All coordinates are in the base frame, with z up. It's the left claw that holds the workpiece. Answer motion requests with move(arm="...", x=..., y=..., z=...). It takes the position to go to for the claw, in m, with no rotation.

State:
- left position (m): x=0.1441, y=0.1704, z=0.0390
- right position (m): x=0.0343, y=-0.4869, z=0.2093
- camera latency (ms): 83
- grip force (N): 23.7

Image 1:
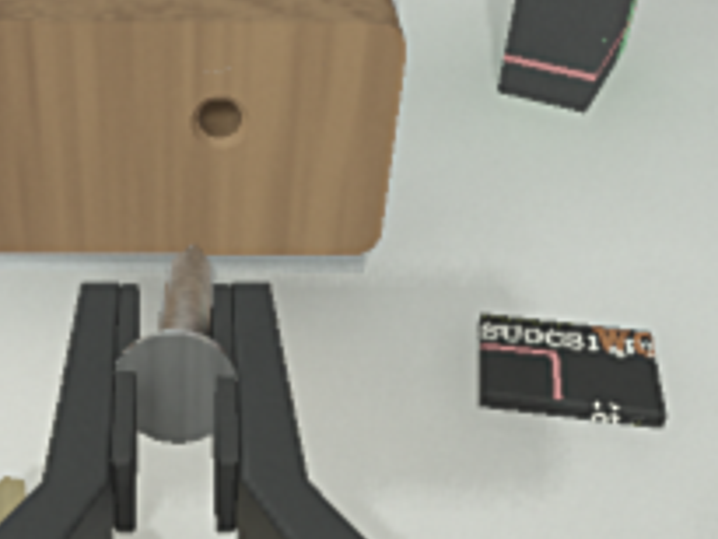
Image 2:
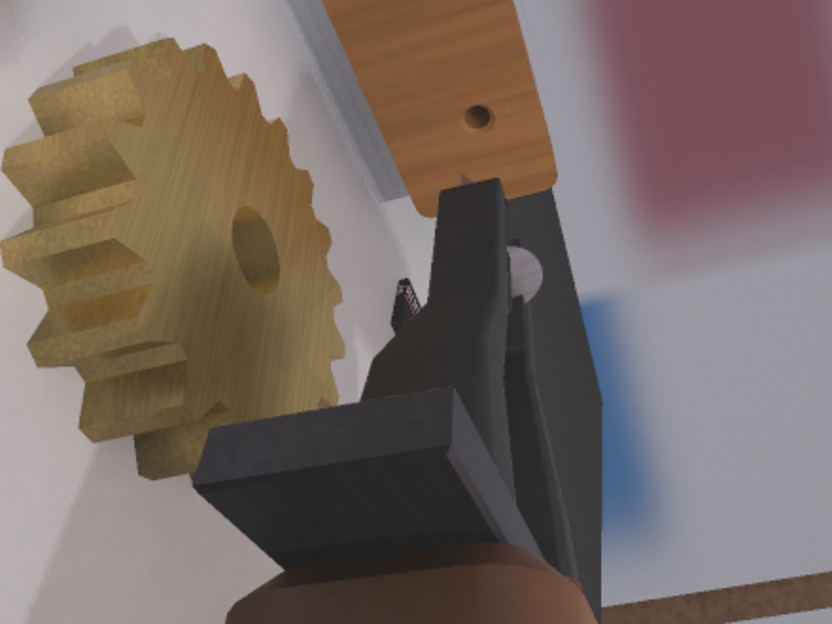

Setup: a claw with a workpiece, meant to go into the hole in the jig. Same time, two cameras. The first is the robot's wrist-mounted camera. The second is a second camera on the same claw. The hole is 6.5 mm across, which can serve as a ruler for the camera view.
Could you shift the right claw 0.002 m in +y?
move(arm="right", x=0.0343, y=-0.4849, z=0.2093)
